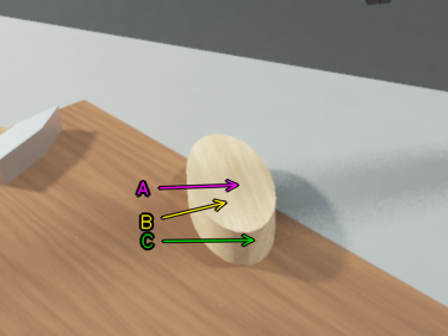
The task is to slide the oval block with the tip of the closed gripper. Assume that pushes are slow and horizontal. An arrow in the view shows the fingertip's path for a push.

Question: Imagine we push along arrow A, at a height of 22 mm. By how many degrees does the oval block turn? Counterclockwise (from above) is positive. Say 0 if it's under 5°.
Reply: 0
